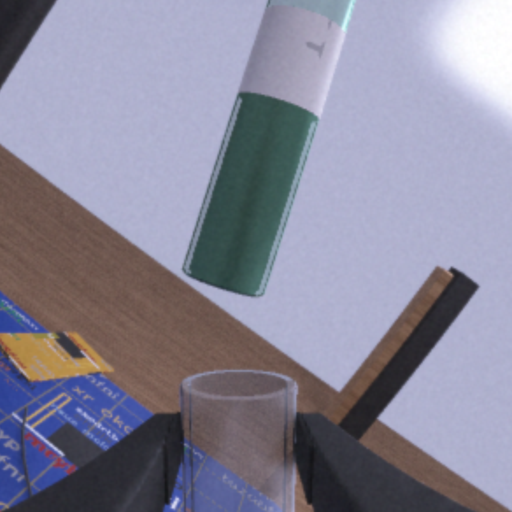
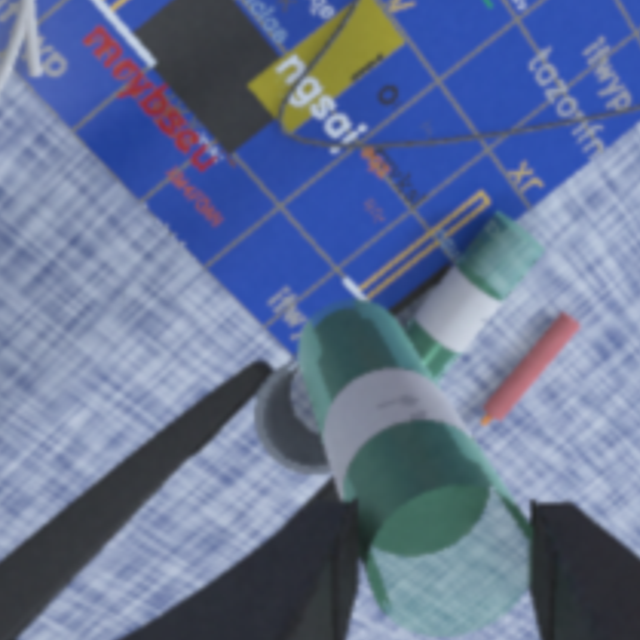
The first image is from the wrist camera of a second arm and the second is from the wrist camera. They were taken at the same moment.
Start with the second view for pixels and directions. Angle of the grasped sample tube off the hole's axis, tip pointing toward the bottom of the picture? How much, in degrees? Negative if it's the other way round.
-12

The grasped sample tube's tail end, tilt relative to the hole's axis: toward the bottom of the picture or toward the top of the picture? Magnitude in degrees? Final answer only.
down, 12°
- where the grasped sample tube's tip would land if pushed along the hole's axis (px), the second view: (359, 342)
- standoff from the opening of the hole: 25.5 mm
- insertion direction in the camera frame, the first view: [0.00, 1.00, 0.06]

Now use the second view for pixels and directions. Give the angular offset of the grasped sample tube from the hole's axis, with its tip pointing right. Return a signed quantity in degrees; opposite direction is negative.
-13

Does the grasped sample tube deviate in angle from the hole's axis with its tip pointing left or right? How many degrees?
left, 13°
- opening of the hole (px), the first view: (238, 383)
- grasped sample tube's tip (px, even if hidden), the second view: (350, 349)

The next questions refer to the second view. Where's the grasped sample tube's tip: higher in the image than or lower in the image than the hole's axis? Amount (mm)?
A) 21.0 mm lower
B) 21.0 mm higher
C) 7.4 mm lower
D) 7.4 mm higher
B
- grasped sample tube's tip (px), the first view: (221, 285)
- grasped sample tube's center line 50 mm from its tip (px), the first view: (269, 133)
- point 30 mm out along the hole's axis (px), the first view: (237, 278)
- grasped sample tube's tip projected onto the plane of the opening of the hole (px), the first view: (222, 364)
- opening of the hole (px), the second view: (312, 417)
